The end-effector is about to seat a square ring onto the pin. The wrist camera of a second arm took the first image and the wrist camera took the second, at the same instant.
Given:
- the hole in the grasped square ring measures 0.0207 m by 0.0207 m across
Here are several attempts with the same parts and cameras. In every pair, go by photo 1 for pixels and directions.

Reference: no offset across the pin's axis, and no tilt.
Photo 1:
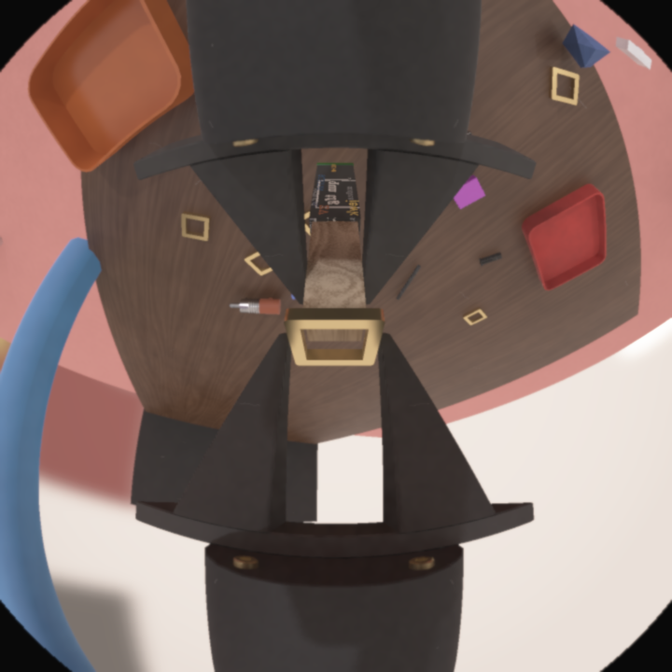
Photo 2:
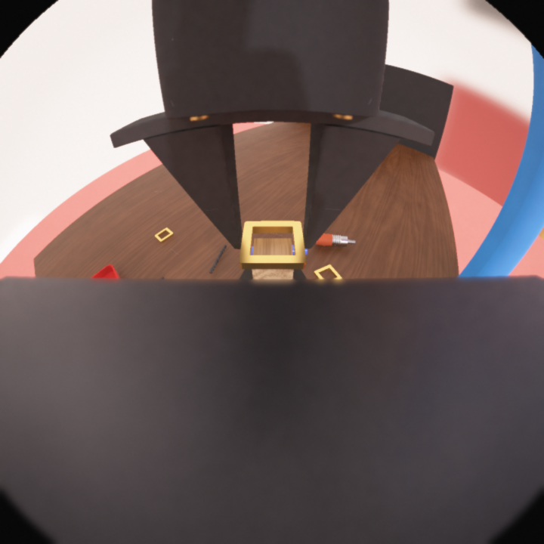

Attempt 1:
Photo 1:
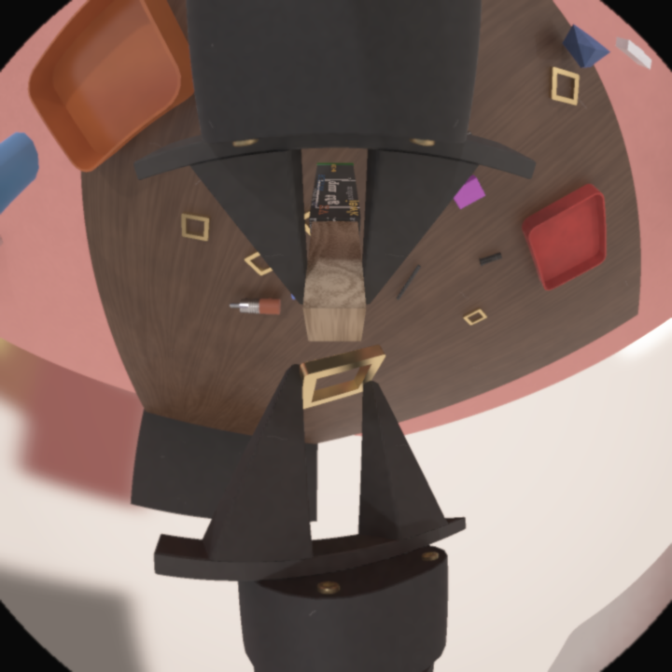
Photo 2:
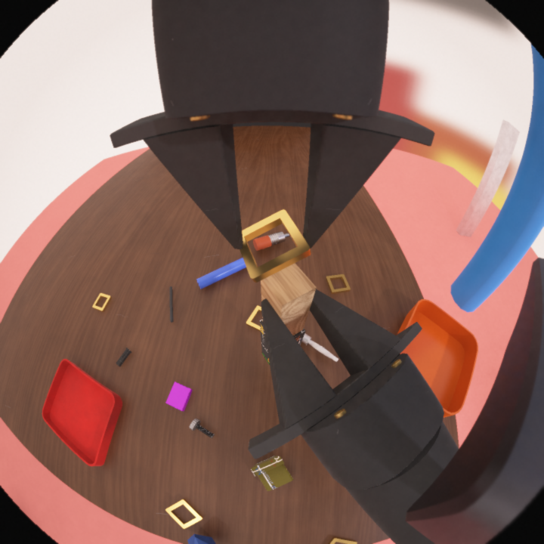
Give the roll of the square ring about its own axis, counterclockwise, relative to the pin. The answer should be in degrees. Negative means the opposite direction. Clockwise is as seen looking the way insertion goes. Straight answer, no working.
-11

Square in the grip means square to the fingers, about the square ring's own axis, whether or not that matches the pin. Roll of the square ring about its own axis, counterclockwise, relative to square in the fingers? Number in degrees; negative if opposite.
22

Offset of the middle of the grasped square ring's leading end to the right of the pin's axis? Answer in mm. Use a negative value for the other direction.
0.3

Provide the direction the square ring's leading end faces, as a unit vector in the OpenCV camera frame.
[-0.36, -0.78, 0.51]

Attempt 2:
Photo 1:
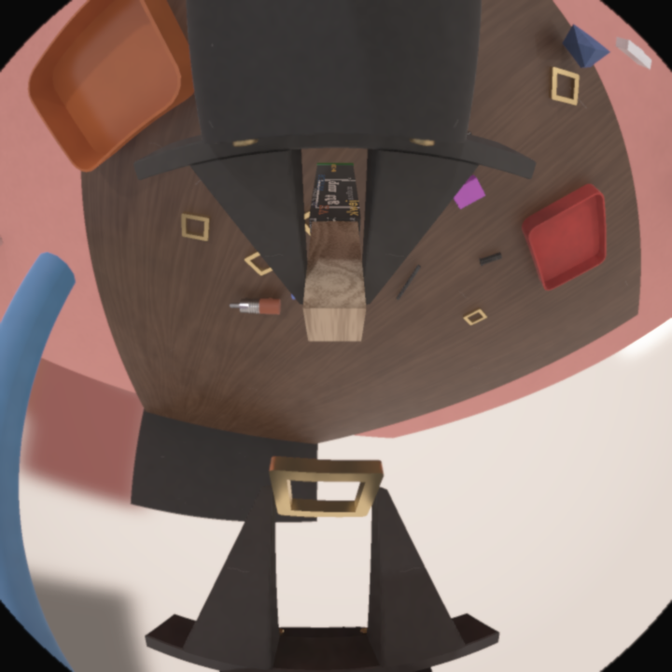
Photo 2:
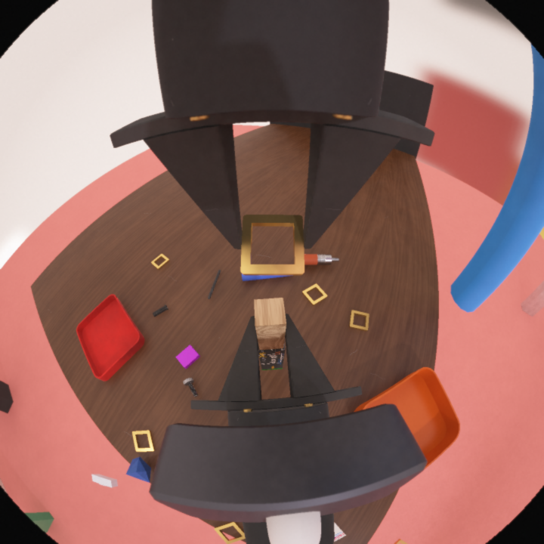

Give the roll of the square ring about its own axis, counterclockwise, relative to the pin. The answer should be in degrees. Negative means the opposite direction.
-5

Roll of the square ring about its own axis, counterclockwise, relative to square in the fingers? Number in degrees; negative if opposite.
0

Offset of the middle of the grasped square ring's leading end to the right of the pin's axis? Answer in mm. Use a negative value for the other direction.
-2.7

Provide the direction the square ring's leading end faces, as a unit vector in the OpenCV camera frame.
[-0.03, -0.48, 0.88]

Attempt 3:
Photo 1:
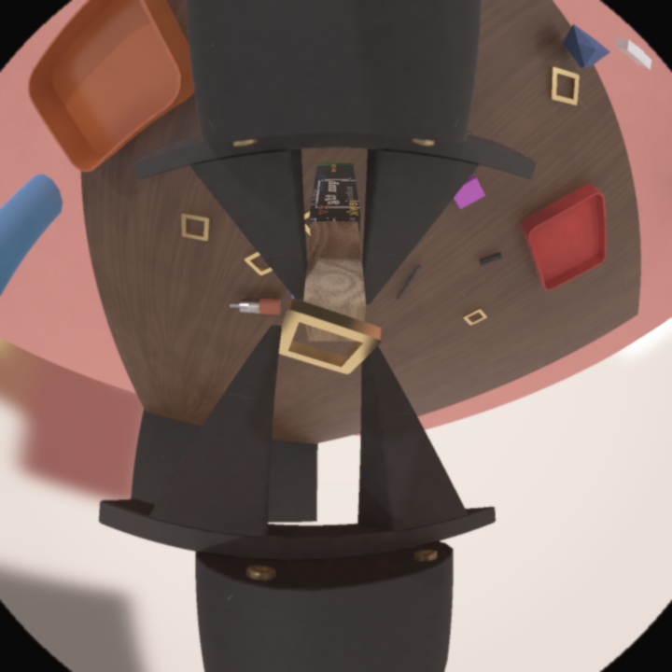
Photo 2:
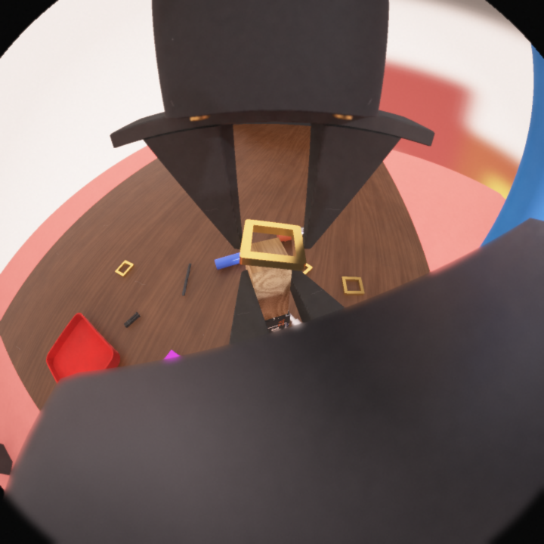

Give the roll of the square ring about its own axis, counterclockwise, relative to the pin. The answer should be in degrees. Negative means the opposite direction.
-18

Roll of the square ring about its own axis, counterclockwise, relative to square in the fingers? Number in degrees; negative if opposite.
0

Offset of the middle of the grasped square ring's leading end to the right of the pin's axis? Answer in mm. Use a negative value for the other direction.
-3.2

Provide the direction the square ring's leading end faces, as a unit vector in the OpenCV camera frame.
[0.17, -0.83, 0.53]

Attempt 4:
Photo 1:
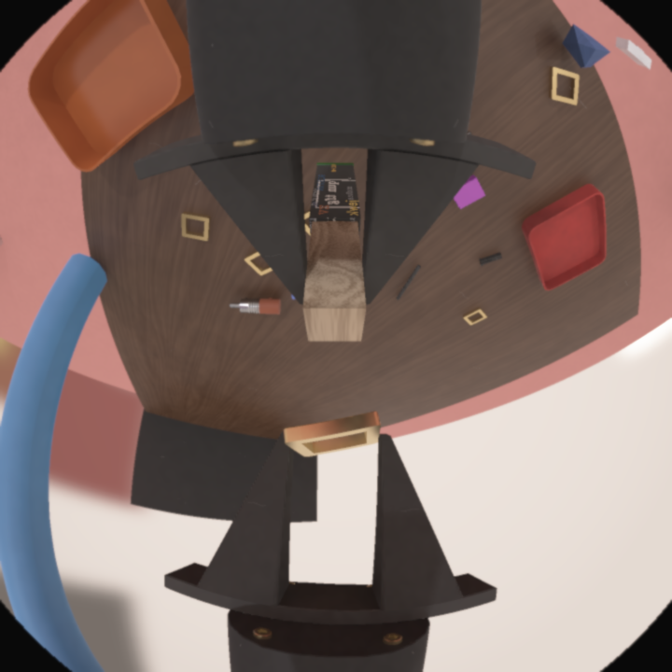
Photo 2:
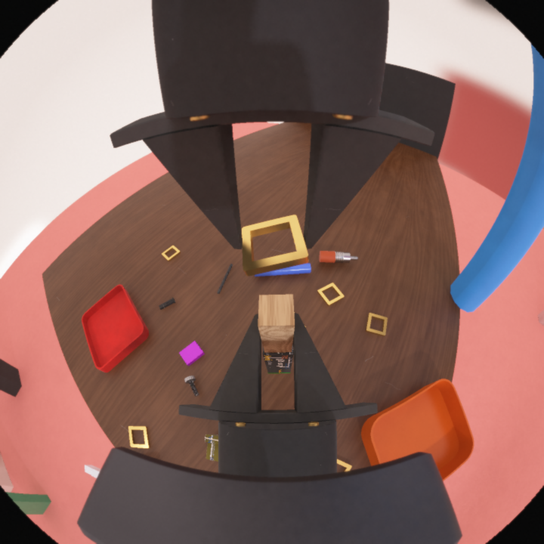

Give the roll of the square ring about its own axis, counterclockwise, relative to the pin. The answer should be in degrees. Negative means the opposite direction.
6

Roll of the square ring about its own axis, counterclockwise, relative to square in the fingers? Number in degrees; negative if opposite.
7

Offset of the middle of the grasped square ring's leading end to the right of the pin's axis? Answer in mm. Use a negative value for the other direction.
0.2

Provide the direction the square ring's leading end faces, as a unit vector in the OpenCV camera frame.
[-0.17, -0.81, 0.57]

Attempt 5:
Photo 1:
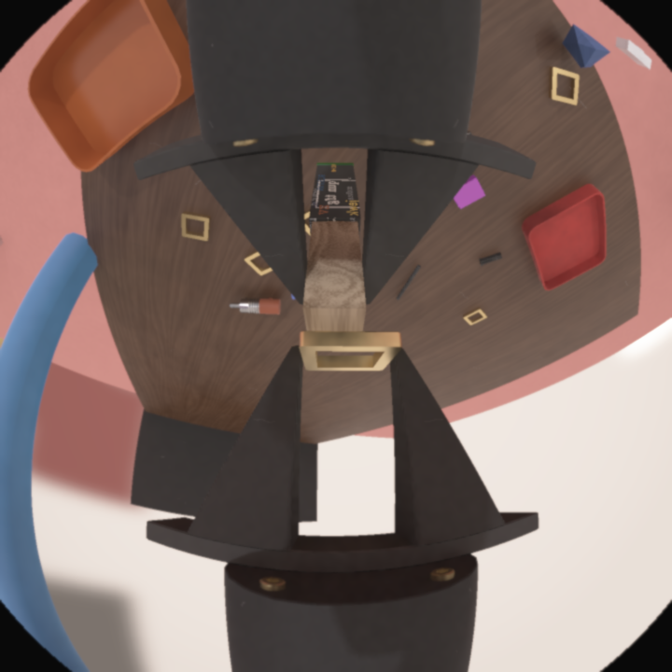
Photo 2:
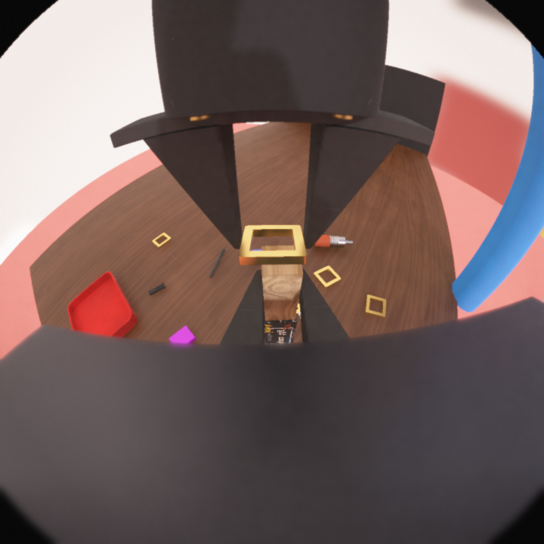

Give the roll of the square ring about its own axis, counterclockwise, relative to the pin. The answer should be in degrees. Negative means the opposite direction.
-2

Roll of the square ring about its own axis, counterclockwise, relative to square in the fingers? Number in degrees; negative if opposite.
0

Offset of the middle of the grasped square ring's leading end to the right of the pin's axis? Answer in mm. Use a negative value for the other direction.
4.3

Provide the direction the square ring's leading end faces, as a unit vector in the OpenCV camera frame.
[-0.01, -0.94, 0.35]
